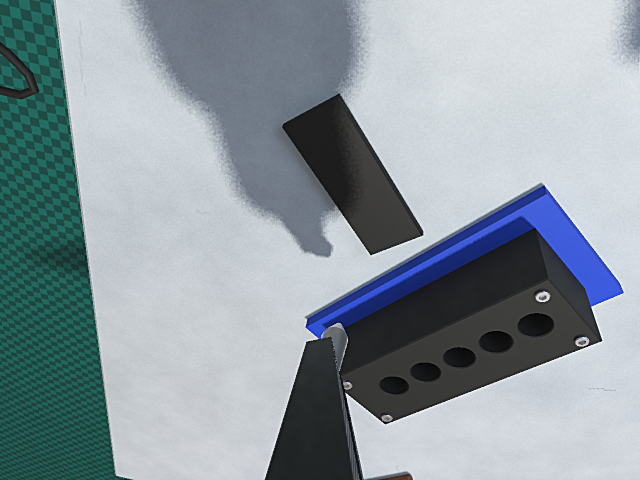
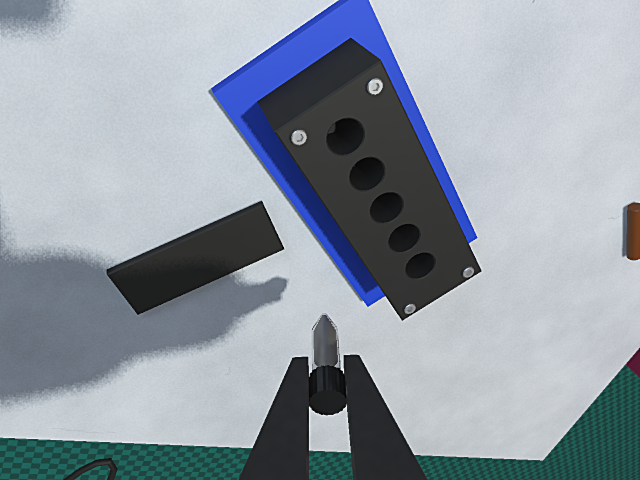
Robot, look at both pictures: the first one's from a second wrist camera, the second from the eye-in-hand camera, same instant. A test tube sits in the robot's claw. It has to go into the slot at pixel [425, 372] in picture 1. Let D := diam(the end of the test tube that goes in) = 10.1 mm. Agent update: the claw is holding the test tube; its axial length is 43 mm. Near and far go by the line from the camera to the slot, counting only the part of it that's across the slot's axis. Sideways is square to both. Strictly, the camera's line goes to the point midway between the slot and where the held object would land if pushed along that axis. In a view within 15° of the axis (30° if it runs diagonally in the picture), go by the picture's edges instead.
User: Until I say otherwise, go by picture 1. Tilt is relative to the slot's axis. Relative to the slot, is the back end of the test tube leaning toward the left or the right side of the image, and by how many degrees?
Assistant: Toward the left side, 3 degrees

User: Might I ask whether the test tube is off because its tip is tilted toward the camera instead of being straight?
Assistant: No

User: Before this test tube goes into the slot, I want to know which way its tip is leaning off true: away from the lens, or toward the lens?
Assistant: Away from the lens

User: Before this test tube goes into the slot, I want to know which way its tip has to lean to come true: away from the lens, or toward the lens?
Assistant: Toward the lens

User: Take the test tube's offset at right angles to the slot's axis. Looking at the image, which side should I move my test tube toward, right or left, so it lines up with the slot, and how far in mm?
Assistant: Right, 36.0 mm

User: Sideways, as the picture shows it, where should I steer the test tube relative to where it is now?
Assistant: Further right

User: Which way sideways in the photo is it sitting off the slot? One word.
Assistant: left

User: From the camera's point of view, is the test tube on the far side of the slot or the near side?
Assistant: The near side
